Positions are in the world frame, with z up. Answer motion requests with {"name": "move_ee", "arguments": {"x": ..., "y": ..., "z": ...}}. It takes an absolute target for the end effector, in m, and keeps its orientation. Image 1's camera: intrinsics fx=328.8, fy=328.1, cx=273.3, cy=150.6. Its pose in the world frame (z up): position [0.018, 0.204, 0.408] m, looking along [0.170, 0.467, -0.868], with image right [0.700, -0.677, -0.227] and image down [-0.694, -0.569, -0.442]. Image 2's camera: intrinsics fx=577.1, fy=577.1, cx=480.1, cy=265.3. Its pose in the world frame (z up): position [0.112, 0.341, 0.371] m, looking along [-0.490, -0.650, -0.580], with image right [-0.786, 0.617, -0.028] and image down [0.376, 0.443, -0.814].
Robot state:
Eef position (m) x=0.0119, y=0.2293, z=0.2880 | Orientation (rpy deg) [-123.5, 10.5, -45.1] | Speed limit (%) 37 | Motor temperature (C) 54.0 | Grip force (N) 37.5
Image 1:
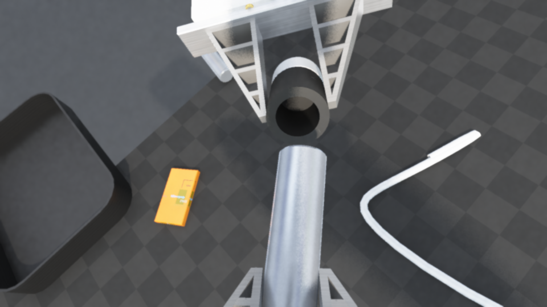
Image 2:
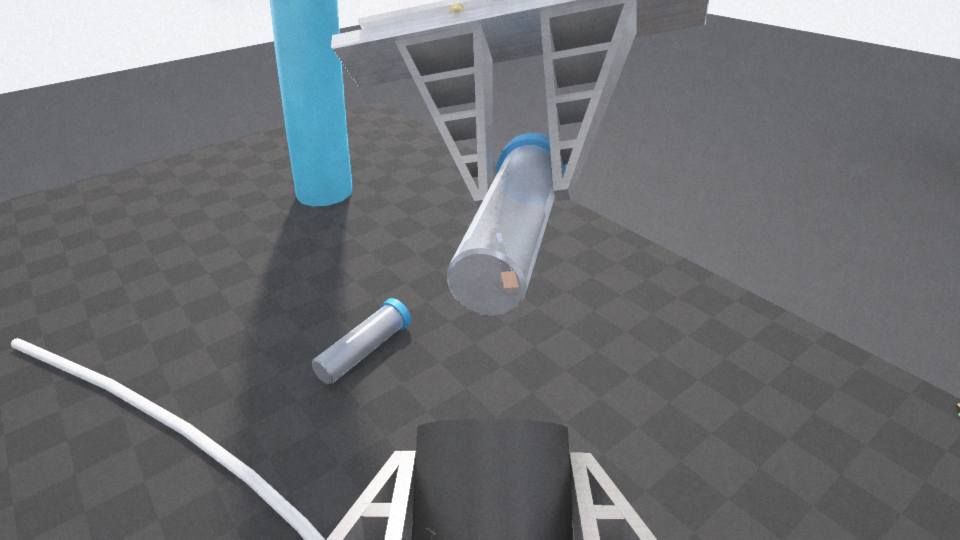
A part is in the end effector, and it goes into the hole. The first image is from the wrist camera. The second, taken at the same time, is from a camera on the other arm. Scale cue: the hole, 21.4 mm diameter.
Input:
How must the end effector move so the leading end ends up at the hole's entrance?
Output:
{"name": "move_ee", "arguments": {"x": 0.0285, "y": 0.2520, "z": 0.2724}}
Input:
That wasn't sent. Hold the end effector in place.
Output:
{"name": "move_ee", "arguments": {"x": 0.0119, "y": 0.2293, "z": 0.2880}}
